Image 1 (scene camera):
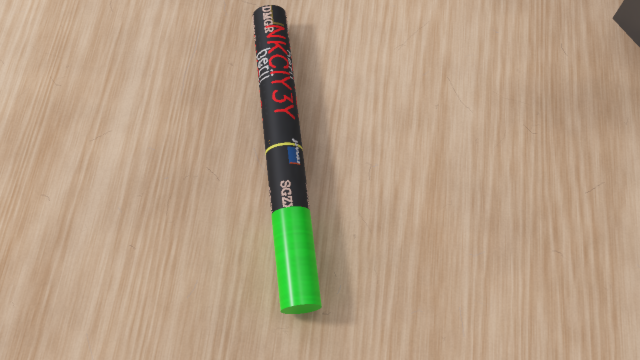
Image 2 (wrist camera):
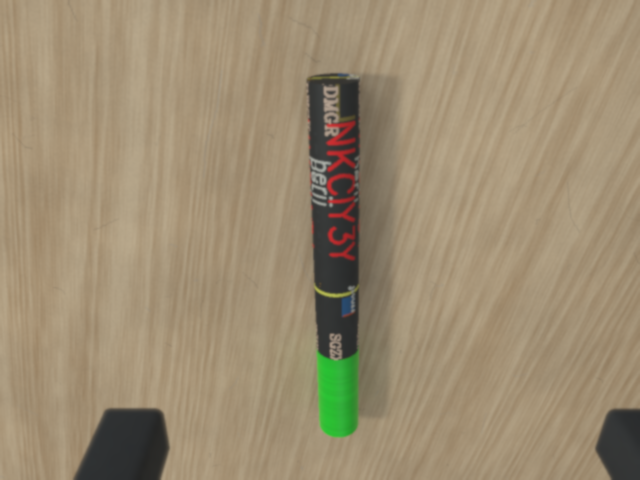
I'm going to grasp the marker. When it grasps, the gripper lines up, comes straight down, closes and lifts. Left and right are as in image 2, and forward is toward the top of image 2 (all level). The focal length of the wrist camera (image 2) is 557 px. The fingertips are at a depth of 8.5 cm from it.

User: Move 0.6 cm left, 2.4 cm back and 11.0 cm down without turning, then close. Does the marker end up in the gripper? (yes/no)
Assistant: yes

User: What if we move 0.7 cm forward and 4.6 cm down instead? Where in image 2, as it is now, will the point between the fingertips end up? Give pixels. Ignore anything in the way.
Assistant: [364, 246]

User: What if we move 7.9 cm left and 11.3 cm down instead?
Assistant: [112, 166]
